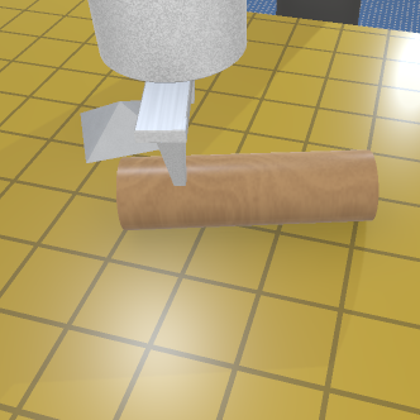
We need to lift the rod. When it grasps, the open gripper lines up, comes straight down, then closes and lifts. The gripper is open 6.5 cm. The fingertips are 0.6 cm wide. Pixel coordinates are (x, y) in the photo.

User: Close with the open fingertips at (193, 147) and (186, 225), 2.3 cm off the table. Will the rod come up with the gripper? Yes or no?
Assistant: Yes
